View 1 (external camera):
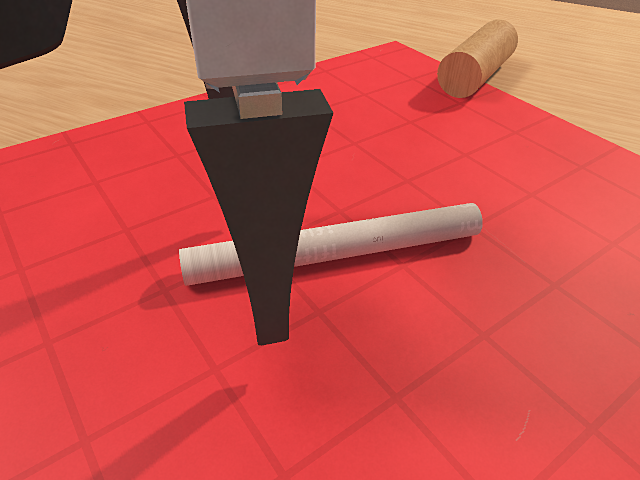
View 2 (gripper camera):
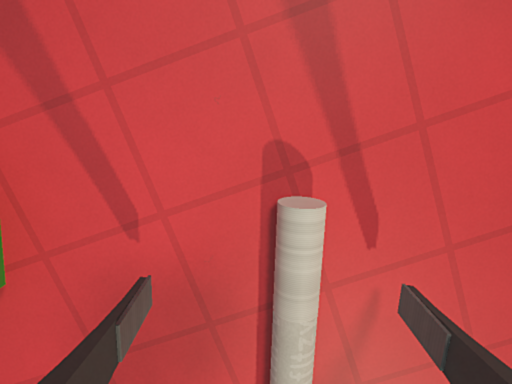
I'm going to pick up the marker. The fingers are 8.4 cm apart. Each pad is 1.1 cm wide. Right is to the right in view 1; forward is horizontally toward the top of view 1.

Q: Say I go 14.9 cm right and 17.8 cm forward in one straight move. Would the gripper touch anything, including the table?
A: Yes
